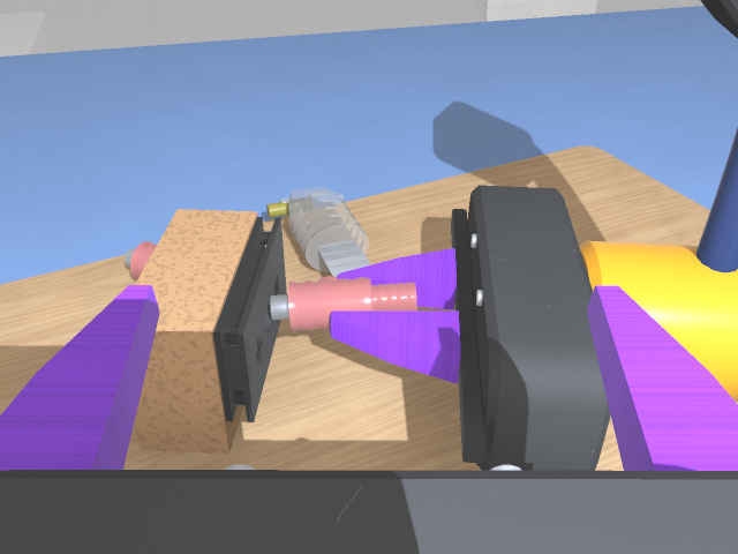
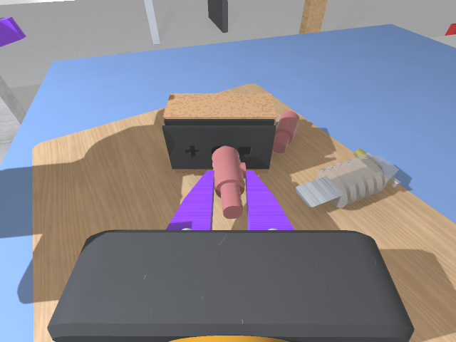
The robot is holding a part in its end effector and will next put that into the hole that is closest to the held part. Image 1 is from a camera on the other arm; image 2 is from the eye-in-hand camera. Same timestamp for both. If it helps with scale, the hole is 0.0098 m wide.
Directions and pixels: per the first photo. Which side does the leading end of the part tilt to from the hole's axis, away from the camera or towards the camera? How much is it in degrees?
3° towards
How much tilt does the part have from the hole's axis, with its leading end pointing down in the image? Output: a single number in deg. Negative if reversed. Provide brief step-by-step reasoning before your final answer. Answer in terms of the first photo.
Leading end at (271,307)
30 mm back along its center line: (358,302)
If it were straight, that would be at (358,311)
The difference has a component of 8.9 px up in the image
At about 2.91 px/mm, that's 8.9 / 2.91 = 3.1 mm
Its rear end leans asin(3.1 / 30) = 6° that way, so its leading end points down in the image
=> +6
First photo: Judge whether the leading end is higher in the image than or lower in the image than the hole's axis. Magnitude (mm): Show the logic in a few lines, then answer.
Leading end at (271,307), hole at (268,318)
Gap along the axis ≈ 0.6 mm
Pushed straight in, it lands at (270,307)
Its miss has a component of 10.4 px up in the image
Scale that way ≈ 2.91 px/mm
Offset = 10.4 / 2.91 = 3.6 mm
=> 3.6 mm higher
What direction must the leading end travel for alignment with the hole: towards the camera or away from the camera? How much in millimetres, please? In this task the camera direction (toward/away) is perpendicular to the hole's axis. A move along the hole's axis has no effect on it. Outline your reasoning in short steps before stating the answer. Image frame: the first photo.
The first photo: leading end at (271,307), hole at (268,318)
The second photo: leading end at (224,150), hole at (218,151)
Let g be the gap along the axis, d the offset away from the first photo's camera, and s the offset downward in the first photo
s ≈ -3.6 mm
In the first photo it looks 1.0 mm out along the axis: 0.98 g + 0.18 d = 1.0
In the second photo it looks 4.0 mm across the axis (right is positive): 0.84 d - 0.55 s = 4.0
Solving: g = 0.6 mm, d = 2.4 mm
=> 2.4 mm towards
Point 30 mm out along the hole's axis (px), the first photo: (355,321)
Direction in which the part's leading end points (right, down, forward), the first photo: [-1.00, 0.06, 0.00]
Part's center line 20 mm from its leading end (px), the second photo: (227,171)
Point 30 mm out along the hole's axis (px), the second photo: (216,186)
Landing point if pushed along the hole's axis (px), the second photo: (224,150)
